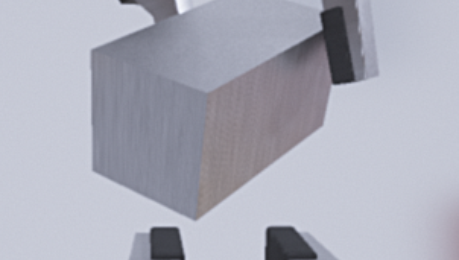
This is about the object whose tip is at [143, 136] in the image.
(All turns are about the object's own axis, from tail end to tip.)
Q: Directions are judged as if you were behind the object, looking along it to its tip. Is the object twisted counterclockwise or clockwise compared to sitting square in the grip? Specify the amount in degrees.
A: 30° counterclockwise
